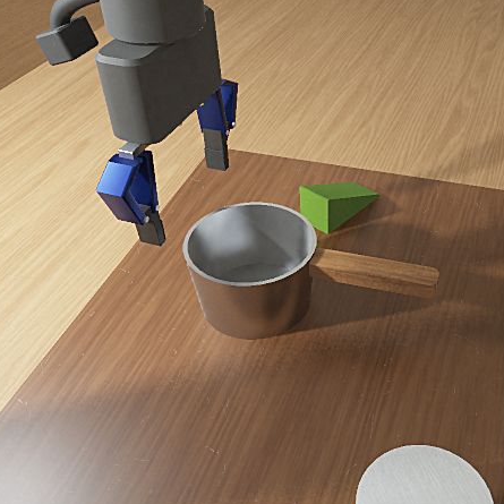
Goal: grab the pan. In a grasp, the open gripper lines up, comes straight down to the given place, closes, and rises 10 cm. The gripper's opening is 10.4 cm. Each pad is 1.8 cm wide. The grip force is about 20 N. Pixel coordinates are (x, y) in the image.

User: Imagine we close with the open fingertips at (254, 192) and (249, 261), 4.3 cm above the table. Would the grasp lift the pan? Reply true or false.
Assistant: true
